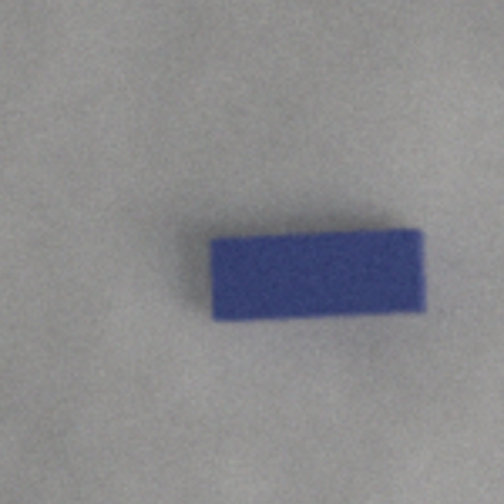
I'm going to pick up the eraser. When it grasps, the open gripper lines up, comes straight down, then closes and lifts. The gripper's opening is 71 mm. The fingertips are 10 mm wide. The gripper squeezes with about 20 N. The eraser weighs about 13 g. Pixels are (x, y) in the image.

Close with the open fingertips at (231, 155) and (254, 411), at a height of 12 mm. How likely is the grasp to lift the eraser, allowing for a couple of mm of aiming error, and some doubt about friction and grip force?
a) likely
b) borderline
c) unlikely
b
